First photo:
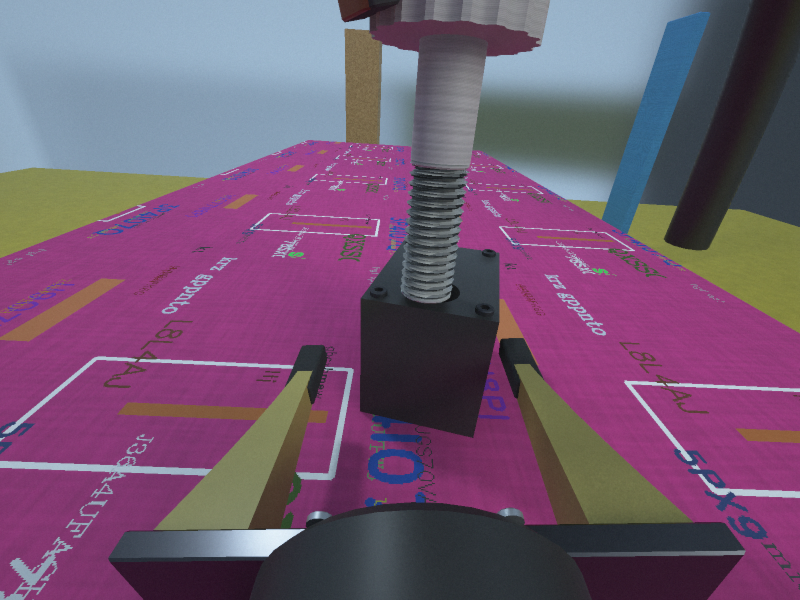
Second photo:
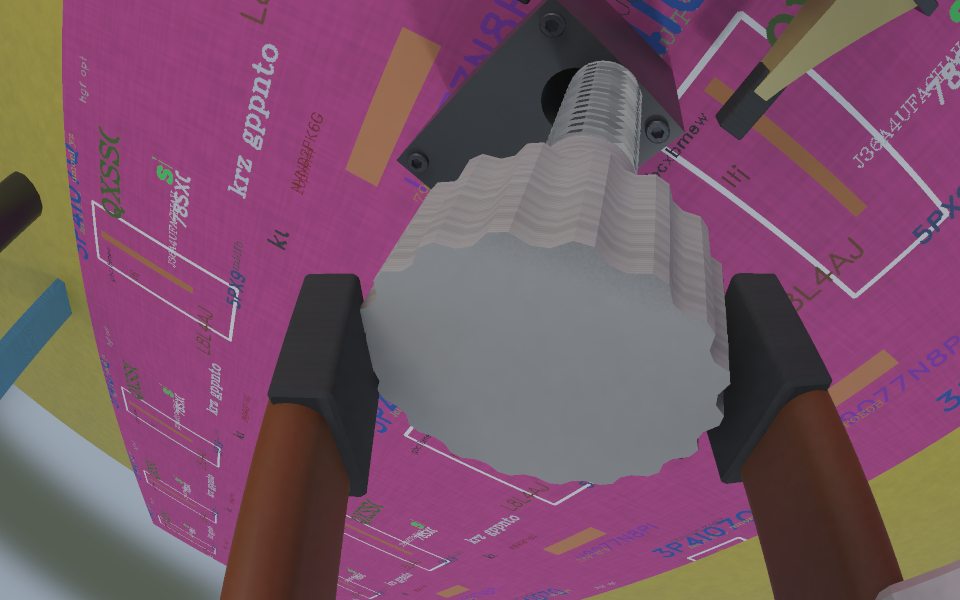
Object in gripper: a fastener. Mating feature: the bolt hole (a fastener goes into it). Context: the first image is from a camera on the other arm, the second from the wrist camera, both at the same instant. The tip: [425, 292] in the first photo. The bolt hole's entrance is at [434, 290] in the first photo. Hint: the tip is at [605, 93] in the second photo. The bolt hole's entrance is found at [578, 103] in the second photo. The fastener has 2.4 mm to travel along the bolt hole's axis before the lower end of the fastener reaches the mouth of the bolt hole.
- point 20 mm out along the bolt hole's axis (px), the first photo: [439, 243]
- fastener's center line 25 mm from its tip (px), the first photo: [432, 229]
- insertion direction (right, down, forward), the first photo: [-0.06, 0.88, 0.48]
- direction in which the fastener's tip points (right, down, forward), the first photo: [-0.07, 0.89, 0.45]
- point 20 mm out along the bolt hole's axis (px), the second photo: [570, 131]
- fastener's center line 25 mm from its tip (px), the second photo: [597, 132]
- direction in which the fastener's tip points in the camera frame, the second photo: [0.27, -0.67, 0.69]
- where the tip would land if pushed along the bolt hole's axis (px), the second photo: [605, 90]
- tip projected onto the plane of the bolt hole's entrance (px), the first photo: [425, 298]
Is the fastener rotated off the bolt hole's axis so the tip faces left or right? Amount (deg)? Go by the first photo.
0°
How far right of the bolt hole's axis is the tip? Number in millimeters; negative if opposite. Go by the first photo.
-3.3
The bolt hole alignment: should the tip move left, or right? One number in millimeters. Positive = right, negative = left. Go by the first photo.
+3.3
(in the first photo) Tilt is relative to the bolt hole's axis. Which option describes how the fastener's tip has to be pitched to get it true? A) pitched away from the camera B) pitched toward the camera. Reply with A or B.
A
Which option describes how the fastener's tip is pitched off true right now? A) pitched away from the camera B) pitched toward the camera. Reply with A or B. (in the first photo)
B
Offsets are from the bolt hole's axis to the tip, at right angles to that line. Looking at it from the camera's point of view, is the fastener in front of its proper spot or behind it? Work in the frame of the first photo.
front
